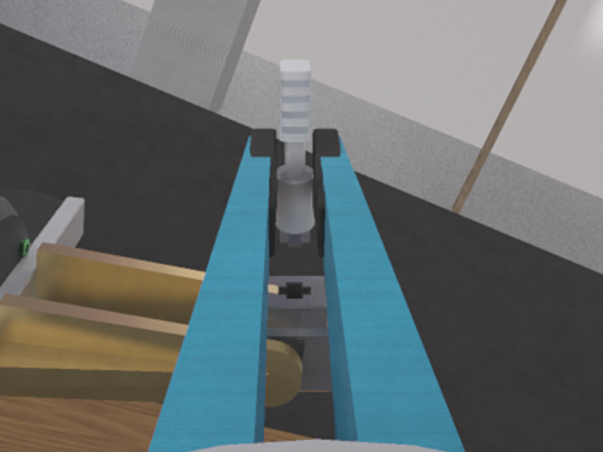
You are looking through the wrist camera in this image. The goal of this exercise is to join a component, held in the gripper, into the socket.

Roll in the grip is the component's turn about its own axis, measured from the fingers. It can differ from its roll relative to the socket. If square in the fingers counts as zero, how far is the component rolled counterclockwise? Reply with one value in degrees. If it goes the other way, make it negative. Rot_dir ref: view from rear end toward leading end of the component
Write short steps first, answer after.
Across its leading end, its midline runs from (280, 240) to (309, 240)
Square in the fingers, that would run from (280, 240) to (309, 240)
So it's rolled about 0°
Answer: 0

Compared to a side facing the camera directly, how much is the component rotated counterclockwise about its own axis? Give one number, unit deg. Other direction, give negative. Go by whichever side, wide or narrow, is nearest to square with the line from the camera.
1

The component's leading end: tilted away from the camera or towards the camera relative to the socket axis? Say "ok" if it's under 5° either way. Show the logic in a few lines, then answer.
If it were straight, the component would be seen about 64° from end-on
It's seen about 64° from end-on
Its rear end leans 64 - 64 = 0°
Answer: ok

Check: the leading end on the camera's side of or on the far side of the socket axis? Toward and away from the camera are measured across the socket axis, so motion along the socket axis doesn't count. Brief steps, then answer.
Leading end at (294, 240), socket at (294, 290)
Gap along the axis ≈ 15.7 mm
Pushed straight in, it lands at (294, 298)
Its miss has a component of 7.7 px towards the camera
Scale that way ≈ 2.08 px/mm
Offset = 7.7 / 2.08 = 3.7 mm
Answer: Camera's side

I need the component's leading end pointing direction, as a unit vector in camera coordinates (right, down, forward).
[0.00, 0.95, 0.30]

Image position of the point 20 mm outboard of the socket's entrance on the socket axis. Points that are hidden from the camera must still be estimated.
(294, 217)

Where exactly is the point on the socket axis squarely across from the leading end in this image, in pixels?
(294, 233)

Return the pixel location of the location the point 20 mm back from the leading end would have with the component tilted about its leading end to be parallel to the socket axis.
(295, 161)
